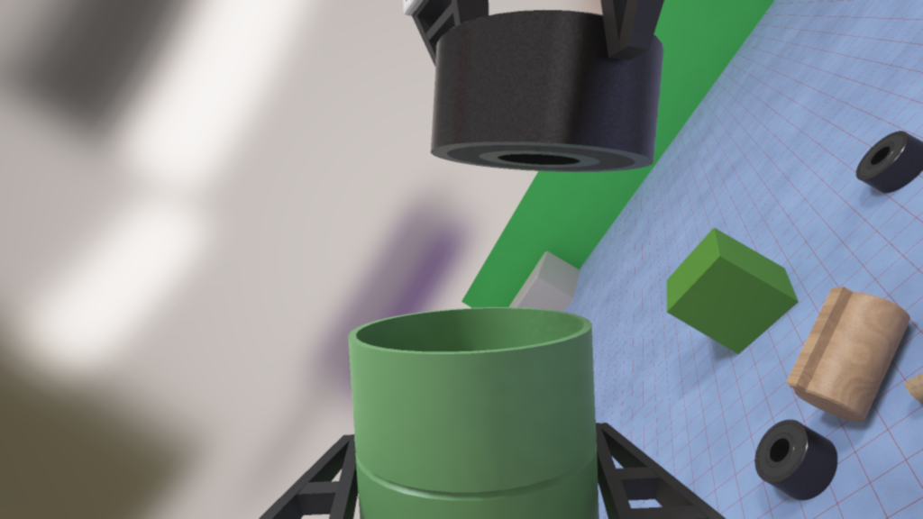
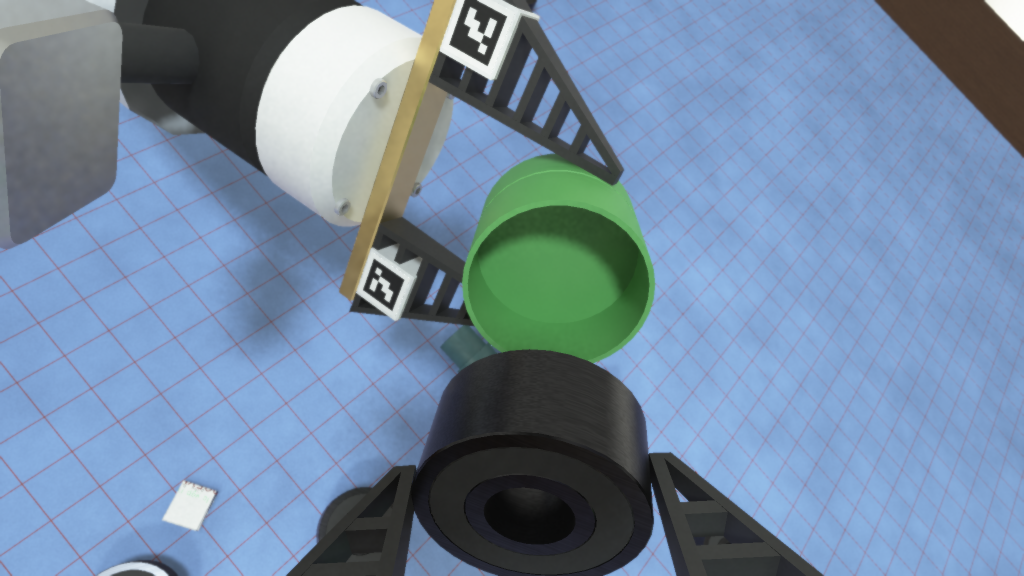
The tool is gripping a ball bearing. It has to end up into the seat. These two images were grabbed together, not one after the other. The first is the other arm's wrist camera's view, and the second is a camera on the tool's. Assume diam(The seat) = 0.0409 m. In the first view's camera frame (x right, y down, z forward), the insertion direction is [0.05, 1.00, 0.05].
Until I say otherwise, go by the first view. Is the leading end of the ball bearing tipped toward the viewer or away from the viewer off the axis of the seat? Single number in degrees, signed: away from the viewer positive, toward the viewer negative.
0.8
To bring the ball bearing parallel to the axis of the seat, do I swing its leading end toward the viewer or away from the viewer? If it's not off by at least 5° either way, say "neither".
neither
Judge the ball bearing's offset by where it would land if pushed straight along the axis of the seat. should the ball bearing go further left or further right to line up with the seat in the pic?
further left
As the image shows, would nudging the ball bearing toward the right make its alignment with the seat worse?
Yes
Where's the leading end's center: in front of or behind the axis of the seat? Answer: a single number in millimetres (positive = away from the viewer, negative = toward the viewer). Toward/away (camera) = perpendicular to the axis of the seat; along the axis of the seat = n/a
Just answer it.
4.2
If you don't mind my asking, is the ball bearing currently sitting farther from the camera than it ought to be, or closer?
farther
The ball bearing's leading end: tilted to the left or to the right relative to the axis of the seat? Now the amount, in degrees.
left, 6.7°
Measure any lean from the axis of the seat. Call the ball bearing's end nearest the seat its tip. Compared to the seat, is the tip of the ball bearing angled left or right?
Left.
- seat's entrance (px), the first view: (469, 325)
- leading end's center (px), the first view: (538, 159)
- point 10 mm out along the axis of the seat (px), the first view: (466, 271)
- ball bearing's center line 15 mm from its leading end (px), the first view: (544, 77)
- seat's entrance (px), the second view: (557, 291)
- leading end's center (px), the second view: (539, 429)
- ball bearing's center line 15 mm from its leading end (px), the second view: (531, 496)
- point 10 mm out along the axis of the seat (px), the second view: (557, 313)
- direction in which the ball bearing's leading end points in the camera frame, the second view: [0.13, -0.55, 0.82]
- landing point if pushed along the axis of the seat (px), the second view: (543, 343)
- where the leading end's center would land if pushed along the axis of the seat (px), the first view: (545, 318)
